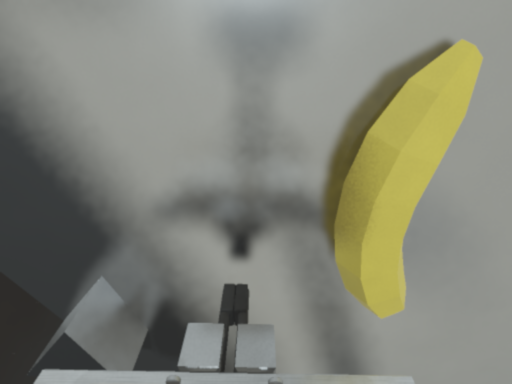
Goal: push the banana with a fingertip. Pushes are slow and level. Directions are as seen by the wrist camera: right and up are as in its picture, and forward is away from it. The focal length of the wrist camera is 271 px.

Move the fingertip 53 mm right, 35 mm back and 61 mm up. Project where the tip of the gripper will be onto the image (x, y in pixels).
[368, 166]

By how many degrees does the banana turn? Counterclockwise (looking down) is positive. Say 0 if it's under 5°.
-12
